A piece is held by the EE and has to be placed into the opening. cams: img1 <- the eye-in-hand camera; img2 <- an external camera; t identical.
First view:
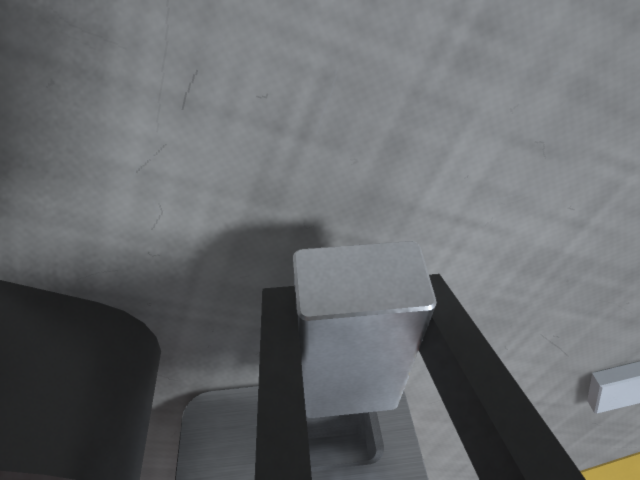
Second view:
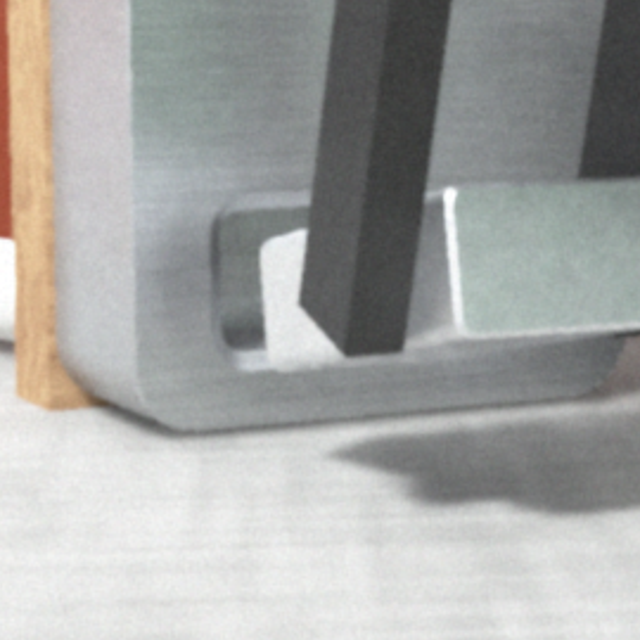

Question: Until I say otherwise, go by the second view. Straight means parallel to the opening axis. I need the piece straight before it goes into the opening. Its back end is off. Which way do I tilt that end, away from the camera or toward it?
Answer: Away from the camera.
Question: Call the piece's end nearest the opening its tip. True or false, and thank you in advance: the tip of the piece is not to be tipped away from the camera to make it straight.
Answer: True
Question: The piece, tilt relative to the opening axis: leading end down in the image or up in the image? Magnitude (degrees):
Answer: Down, 10°
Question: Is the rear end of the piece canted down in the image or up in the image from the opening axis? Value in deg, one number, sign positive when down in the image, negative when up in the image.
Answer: -10
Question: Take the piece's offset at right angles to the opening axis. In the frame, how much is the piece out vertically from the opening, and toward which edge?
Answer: 1.7 mm, toward the bottom edge
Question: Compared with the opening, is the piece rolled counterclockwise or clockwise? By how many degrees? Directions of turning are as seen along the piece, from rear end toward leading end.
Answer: Clockwise, 1°
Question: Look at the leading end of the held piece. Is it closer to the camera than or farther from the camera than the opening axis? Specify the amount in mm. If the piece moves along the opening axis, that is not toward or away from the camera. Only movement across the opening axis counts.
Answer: Closer, 5.1 mm
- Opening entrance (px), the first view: (327, 431)
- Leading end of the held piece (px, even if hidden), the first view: (348, 385)
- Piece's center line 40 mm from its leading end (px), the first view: (358, 304)
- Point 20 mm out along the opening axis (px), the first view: (327, 392)
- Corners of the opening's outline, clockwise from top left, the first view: (280, 408), (367, 399), (378, 455), (283, 467)
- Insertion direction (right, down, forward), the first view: [0.01, 0.76, 0.65]
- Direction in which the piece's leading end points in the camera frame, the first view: [-0.01, 0.62, 0.78]
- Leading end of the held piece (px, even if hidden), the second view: (359, 300)
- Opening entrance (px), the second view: (326, 277)
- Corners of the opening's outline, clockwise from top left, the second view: (225, 212), (422, 201), (424, 340), (227, 355)
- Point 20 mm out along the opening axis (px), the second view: (395, 293)
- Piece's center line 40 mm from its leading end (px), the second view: (517, 265)
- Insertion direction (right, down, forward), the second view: [-0.45, -0.02, 0.89]
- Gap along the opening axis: 22.0 mm
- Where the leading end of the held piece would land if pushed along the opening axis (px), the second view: (285, 282)
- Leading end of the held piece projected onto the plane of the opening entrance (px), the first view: (346, 428)
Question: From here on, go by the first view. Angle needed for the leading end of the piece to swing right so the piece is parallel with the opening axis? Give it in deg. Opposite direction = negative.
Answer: 2
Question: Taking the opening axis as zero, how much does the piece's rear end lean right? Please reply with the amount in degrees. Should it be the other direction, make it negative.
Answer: 2
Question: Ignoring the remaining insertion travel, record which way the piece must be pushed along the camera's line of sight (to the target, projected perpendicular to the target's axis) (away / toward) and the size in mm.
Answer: Toward, 1.0 mm
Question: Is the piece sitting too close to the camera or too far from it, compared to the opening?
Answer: Too far
